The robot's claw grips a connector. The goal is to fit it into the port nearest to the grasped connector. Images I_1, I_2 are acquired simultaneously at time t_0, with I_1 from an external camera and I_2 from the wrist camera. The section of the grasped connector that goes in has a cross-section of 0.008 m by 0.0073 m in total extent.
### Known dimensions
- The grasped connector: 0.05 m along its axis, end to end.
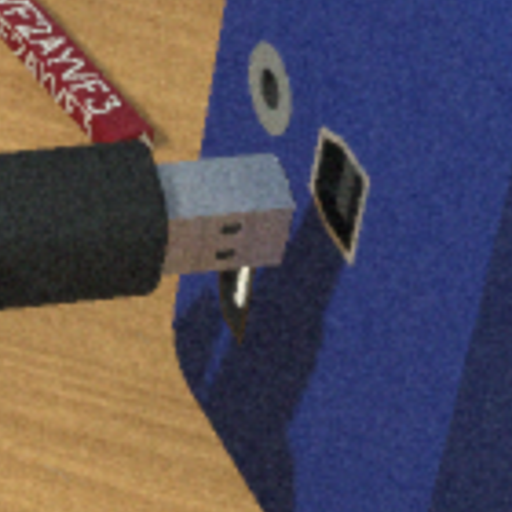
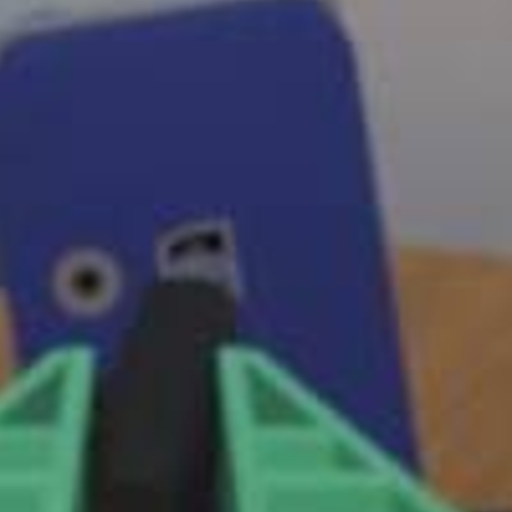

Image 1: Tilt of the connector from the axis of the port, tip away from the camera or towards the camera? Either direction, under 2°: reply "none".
Towards
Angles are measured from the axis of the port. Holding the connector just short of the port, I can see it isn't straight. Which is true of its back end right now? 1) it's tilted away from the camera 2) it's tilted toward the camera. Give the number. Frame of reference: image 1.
1
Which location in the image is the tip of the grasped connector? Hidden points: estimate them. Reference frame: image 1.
(280,203)
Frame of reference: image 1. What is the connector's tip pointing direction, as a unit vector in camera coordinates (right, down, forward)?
[0.98, -0.11, 0.17]
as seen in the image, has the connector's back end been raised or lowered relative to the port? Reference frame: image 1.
it's been raised.
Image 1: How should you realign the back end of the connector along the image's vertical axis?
Tilt it down
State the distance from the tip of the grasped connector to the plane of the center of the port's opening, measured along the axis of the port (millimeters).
5.8
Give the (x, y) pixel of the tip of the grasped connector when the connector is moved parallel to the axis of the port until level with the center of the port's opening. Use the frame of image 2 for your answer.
(200,265)
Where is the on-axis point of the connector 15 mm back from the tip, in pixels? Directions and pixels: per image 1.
(117,220)
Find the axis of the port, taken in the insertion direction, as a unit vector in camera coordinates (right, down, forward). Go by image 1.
[0.93, -0.20, 0.30]
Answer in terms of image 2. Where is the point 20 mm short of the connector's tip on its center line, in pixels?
(180,359)
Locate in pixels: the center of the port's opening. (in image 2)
(198,264)
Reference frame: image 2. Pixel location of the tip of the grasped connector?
(201,282)
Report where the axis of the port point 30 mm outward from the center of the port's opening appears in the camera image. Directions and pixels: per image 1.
(28,249)
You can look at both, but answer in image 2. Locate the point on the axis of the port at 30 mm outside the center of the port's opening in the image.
(207,366)
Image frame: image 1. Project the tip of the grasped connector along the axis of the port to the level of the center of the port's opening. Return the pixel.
(339,192)
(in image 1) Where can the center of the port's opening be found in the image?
(338,189)
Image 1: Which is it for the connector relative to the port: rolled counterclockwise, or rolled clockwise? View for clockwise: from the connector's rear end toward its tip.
Clockwise
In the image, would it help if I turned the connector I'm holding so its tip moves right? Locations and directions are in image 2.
No
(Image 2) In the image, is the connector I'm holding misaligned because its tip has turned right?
Yes
